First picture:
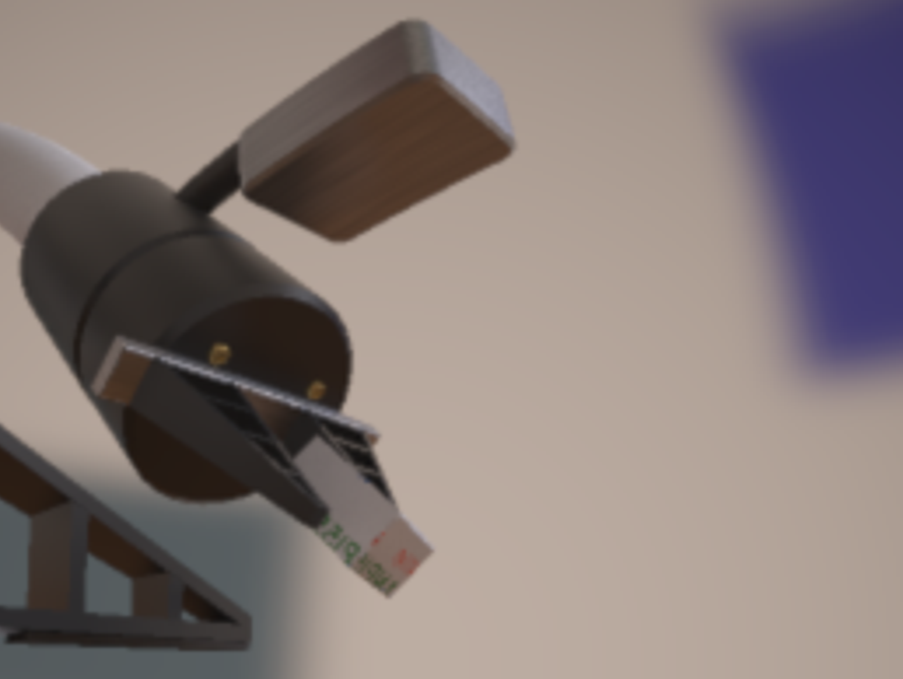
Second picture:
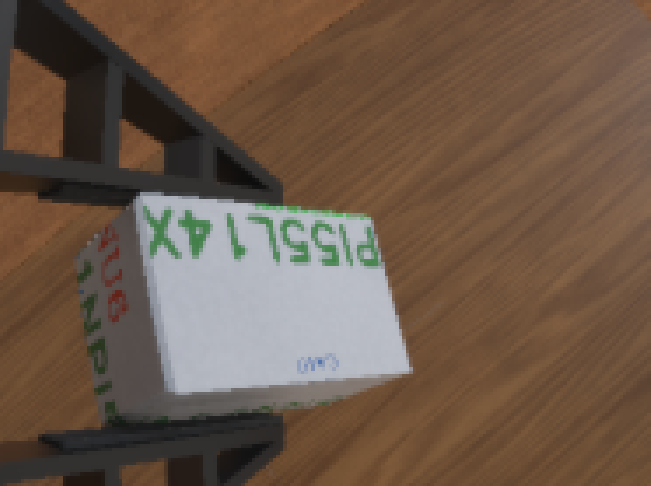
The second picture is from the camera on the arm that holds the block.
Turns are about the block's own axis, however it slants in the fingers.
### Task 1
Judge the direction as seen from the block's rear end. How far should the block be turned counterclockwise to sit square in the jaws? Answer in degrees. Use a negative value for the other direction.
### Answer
-18.6
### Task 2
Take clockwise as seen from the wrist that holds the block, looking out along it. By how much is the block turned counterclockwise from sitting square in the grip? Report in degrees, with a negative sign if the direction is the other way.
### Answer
18.6
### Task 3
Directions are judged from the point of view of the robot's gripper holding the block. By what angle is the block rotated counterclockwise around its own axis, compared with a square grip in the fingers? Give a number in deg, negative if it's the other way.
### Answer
18.6
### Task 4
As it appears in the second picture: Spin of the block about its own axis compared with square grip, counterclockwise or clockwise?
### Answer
counterclockwise
